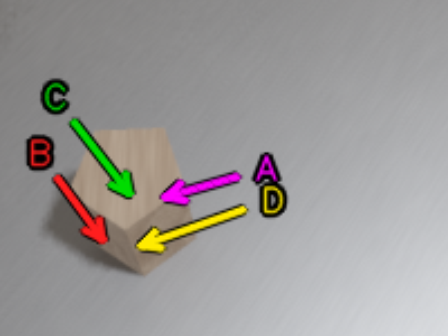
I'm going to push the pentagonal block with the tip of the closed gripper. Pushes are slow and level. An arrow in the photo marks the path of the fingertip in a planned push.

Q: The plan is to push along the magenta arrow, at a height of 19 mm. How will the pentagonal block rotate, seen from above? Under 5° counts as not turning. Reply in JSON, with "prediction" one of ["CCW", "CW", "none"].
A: {"prediction": "none"}

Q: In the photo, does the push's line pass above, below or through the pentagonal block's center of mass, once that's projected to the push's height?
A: Through it

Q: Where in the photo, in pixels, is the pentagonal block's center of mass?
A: (137, 200)

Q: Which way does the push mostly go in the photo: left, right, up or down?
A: left

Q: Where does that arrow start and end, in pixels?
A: From (236, 176) to (165, 197)
